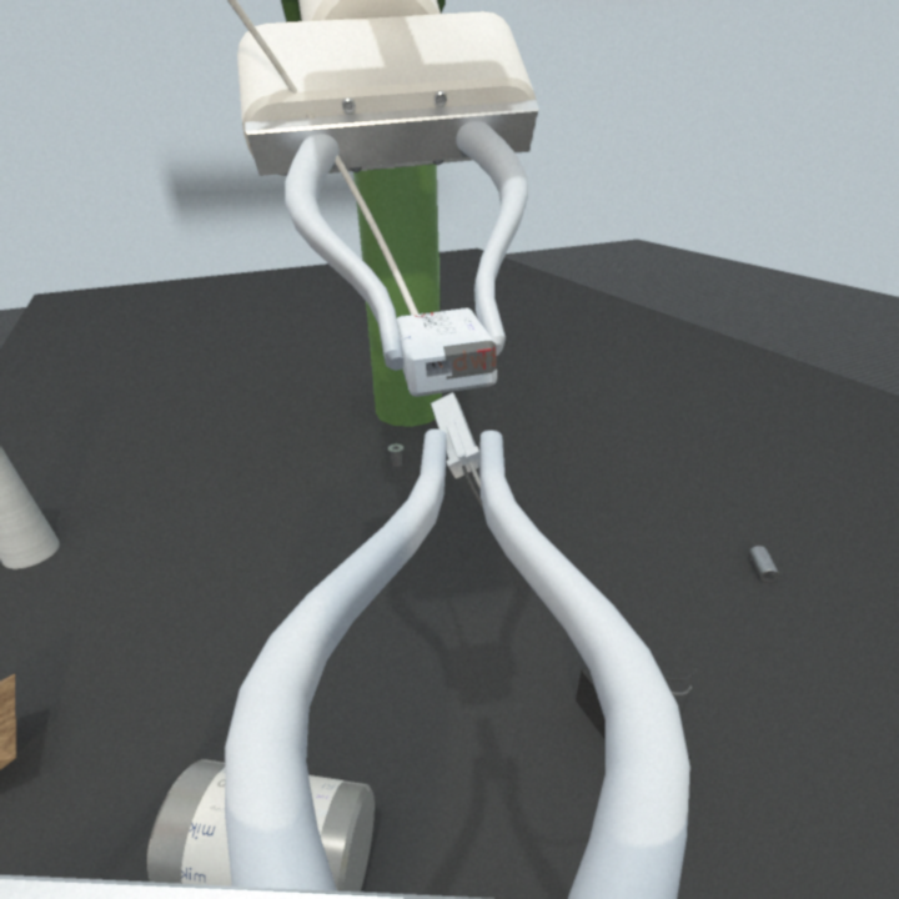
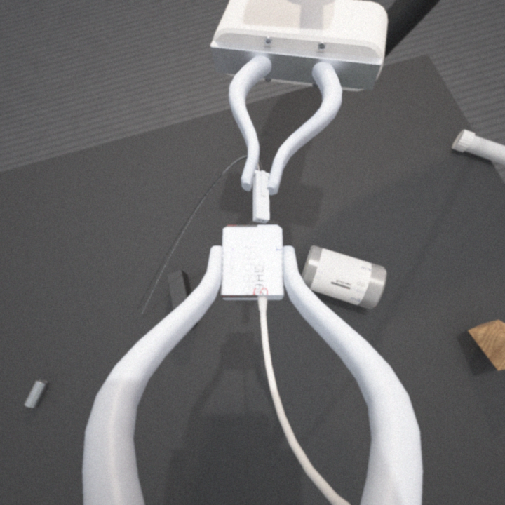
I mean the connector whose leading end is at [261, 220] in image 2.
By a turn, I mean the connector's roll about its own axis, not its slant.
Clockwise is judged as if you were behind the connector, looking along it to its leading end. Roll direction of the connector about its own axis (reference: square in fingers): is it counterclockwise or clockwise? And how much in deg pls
counterclockwise, 24 degrees
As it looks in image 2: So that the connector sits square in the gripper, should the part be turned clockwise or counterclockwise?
counterclockwise
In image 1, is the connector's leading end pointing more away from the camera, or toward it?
away
